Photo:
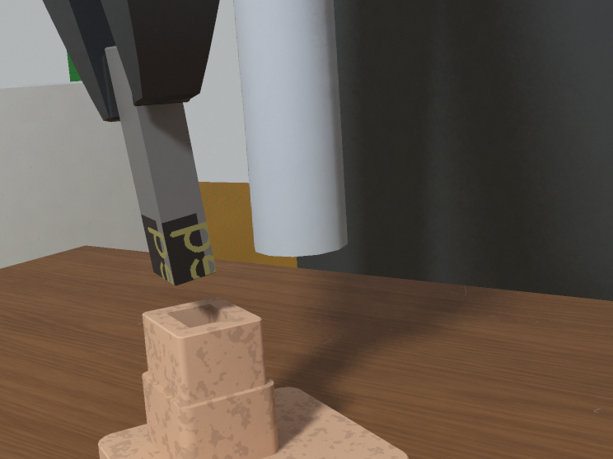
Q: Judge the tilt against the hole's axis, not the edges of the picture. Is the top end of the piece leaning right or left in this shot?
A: Left.

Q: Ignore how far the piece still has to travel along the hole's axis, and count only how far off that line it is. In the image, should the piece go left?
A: No

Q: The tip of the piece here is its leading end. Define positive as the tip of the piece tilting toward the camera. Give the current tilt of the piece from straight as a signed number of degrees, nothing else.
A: -5
